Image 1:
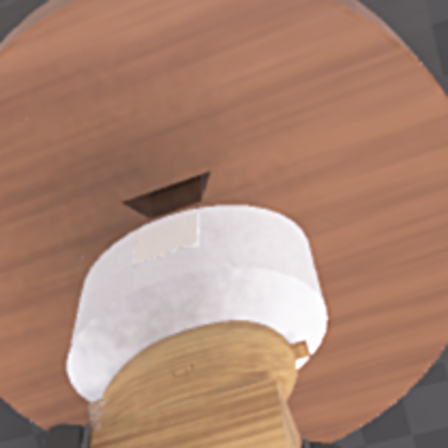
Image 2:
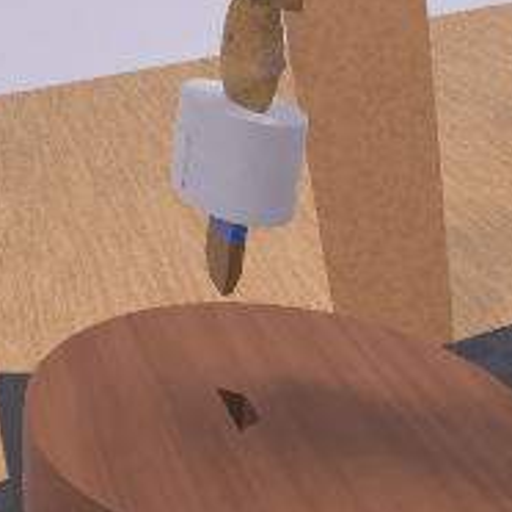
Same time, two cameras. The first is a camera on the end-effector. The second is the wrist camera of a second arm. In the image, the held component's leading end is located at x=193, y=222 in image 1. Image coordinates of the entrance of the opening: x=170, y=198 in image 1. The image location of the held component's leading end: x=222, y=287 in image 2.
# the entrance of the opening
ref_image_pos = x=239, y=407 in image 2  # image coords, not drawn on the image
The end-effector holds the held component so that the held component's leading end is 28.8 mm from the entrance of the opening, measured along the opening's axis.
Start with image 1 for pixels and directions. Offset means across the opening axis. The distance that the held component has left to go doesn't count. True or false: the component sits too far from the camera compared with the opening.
False

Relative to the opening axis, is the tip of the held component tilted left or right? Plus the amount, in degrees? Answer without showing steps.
0°

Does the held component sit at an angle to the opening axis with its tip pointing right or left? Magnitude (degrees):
0°
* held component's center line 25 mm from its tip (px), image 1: x=193, y=286
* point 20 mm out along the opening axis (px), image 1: x=168, y=238
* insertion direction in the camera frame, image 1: [0.01, -0.51, 0.86]
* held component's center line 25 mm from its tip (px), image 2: x=234, y=184
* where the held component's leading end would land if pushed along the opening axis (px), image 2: x=209, y=393
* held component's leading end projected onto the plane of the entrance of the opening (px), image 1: x=192, y=166

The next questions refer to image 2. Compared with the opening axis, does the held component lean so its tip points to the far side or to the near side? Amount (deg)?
0°
